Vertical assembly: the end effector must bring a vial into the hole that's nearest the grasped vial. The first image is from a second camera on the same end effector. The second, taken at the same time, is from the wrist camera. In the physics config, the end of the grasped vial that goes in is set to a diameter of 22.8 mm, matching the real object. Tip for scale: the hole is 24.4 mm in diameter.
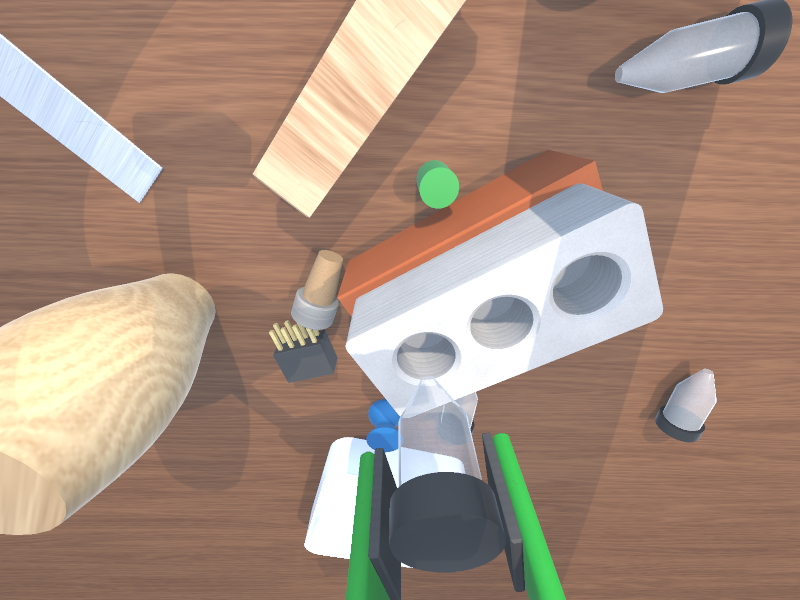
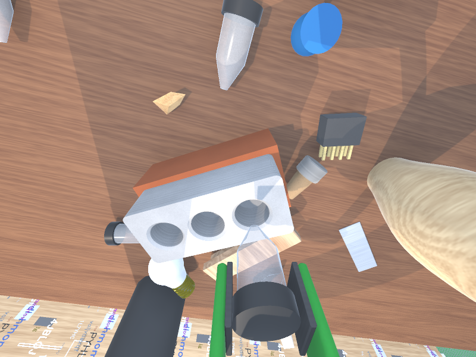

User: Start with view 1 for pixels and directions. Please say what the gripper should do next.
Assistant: It's lined up and straight, so guide it straight in.
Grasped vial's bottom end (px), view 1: x=428, y=381
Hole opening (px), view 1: x=426, y=360
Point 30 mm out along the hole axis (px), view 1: x=433, y=418
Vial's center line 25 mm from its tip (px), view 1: x=434, y=436
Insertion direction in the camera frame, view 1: [0.00, -0.49, 0.87]
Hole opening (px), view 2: x=252, y=215
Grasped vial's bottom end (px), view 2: x=254, y=227
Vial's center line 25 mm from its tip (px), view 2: x=258, y=260
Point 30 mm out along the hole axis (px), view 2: x=256, y=250
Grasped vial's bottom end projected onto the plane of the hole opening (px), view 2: x=252, y=215
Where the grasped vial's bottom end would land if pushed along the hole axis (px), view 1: x=425, y=360

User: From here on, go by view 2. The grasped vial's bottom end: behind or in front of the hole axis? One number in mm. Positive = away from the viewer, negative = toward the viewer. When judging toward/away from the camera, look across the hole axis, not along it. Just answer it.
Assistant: 0
